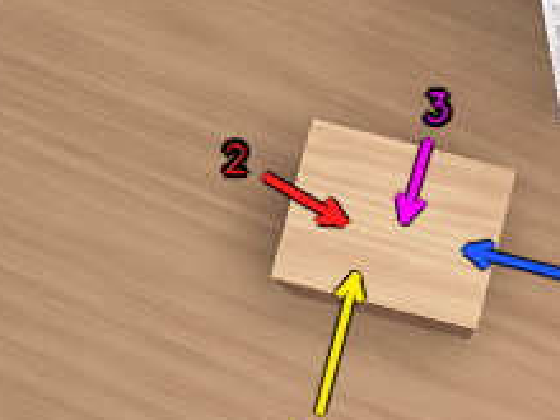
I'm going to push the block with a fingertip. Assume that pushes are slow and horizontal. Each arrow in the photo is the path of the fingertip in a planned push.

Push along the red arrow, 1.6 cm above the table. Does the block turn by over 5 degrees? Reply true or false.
false
